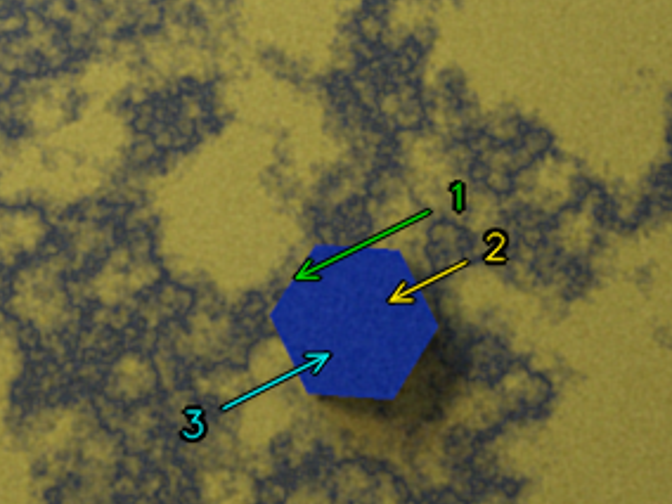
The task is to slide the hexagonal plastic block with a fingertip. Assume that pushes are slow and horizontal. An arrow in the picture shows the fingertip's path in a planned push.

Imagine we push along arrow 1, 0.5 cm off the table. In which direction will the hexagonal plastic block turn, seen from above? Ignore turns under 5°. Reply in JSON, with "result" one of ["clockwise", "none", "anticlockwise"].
{"result": "anticlockwise"}

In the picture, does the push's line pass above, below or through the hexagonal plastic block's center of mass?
Above it

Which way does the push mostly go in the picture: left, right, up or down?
left

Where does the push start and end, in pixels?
From (428, 211) to (297, 277)
